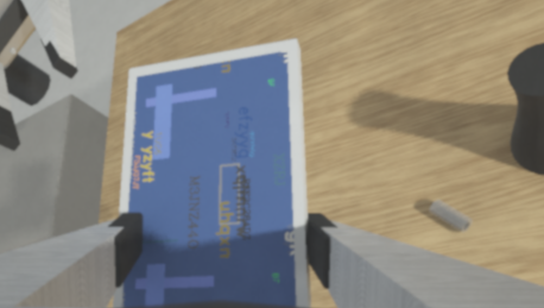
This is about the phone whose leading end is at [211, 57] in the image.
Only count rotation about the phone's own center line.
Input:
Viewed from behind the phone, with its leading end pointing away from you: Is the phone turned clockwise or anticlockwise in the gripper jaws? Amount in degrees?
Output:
anticlockwise, 17.8°
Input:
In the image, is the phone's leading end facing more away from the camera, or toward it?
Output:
away
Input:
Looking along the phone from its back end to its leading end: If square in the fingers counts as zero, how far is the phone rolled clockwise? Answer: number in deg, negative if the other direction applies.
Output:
-17.8
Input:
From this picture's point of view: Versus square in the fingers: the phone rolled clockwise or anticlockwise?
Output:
anticlockwise
